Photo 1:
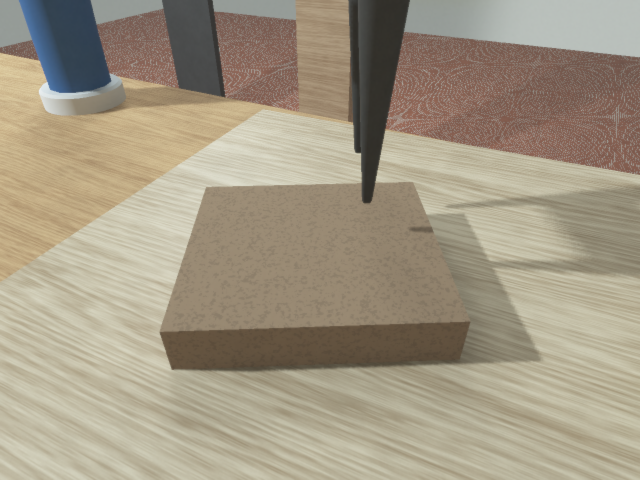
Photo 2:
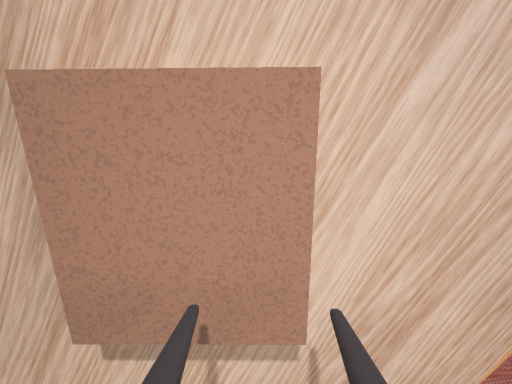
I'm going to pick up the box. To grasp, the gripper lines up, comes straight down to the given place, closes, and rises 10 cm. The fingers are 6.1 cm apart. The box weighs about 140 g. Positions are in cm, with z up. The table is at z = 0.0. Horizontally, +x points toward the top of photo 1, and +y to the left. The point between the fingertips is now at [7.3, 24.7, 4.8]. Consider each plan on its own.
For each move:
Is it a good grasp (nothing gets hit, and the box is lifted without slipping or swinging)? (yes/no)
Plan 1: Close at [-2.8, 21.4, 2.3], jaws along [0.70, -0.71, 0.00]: no
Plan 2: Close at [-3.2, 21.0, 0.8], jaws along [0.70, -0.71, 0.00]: no
